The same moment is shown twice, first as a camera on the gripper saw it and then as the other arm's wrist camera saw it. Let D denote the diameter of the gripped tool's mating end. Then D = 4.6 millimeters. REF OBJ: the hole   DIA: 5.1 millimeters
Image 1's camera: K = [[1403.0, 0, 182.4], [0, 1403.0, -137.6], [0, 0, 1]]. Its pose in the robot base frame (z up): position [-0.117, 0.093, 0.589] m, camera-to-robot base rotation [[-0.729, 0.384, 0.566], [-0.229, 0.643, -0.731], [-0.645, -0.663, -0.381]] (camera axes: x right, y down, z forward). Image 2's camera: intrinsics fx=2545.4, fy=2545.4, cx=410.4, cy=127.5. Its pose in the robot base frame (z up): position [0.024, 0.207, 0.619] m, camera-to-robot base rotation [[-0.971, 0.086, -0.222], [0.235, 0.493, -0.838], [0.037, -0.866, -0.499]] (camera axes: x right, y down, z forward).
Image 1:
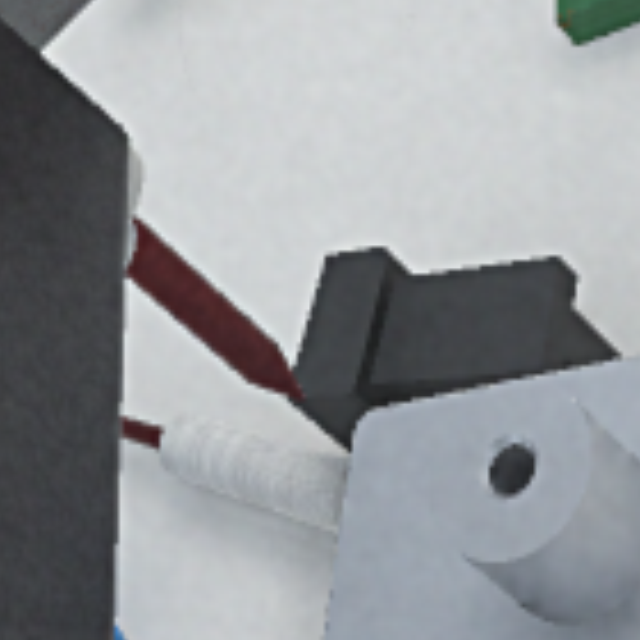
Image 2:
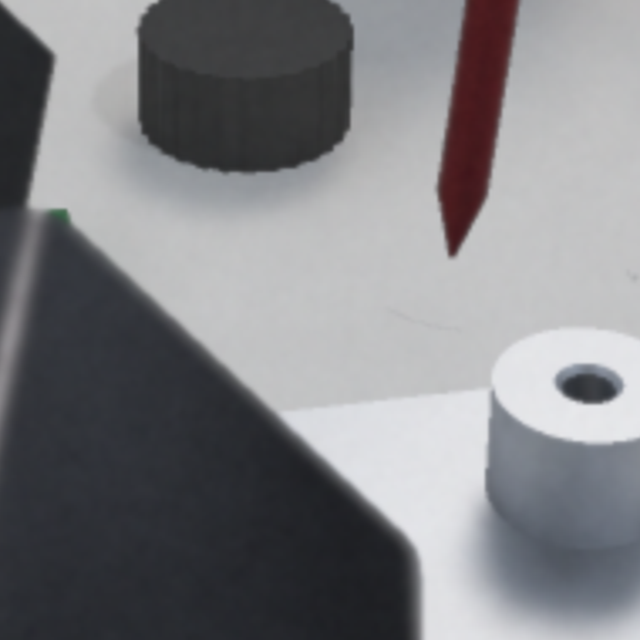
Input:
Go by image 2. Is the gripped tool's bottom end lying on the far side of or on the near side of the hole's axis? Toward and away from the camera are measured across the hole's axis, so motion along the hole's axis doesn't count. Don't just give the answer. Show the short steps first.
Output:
Image 2: leading end at [452, 256], hole at [589, 383]
Image 1: leading end at [302, 398], hole at [507, 466]
Let g be the gap along the axis, d the offset away from image 2's camera, and s the offset to the right in image 2
s ≈ -13.2 mm
In image 2 it looks 10.1 mm out along the axis: 0.82 g + 0.58 d + 0.02 s = 10.1
In image 1 it looks 8.2 mm across the axis (down is positive): -0.91 d - 0.41 s = 8.2
Solving: g = 14.8 mm, d = -3.1 mm
Answer: near side

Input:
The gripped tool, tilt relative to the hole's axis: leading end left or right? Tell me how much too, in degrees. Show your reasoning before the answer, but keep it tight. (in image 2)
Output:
Leading end at [452, 256]
20 mm back along its center line: [482, 61]
If it were straight, that would be at [462, 58]
The difference has a component of 20.5 px right
At about 11.78 px/mm, that's 20.5 / 11.78 = 1.7 mm
Its back end leans asin(1.7 / 20) = 5° that way, so its leading end points left
Answer: left, 5°

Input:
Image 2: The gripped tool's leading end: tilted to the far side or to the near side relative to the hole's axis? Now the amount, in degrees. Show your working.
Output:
If it were straight, the gripped tool would be seen about 57° from end-on
It's seen about 57° from end-on
Its back end leans 57 - 57 = 0°
Answer: 0°
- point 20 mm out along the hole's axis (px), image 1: [382, 354]
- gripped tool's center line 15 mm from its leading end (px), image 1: [211, 317]
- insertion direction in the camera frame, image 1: [0.64, 0.66, 0.38]
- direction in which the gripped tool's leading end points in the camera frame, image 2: [-0.12, 0.85, 0.51]
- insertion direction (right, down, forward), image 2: [-0.04, 0.87, 0.50]
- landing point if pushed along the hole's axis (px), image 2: [444, 392]
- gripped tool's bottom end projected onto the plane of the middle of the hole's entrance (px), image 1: [392, 474]

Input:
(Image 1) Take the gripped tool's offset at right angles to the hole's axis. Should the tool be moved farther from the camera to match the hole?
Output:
No

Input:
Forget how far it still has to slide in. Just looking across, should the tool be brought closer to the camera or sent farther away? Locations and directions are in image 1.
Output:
closer
